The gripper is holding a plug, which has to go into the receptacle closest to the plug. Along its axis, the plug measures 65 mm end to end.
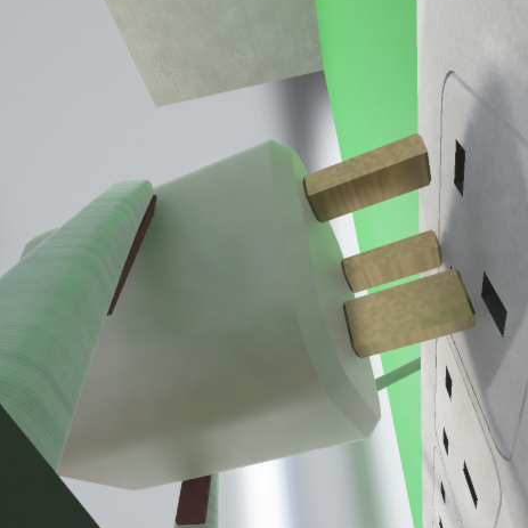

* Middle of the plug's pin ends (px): (451,255)
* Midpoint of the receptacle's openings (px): (475,269)
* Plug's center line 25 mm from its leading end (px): (295,303)
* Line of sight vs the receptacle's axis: 74°
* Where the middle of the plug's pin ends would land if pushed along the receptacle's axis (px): (466,252)
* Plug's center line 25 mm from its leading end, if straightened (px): (287,283)

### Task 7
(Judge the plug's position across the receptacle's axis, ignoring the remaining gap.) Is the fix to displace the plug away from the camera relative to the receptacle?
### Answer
No

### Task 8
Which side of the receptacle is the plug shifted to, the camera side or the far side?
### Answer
The far side, 3.3 mm.

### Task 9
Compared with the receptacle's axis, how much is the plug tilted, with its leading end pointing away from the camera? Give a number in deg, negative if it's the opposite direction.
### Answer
-7

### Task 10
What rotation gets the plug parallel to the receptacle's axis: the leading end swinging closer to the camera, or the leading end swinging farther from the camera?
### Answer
Farther

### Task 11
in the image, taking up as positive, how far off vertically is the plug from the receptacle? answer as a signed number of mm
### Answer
+2.6 mm

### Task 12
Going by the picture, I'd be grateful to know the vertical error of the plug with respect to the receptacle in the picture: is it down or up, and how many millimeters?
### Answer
Up, 2.6 mm

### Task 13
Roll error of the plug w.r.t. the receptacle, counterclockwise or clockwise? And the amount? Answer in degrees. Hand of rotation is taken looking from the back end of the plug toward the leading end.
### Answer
19° clockwise

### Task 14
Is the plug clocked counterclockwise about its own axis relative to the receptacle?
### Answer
No

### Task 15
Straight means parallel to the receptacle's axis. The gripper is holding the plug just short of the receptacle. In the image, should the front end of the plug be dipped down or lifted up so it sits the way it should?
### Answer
down

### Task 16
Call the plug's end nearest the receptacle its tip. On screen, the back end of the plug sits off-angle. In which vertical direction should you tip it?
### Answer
Up
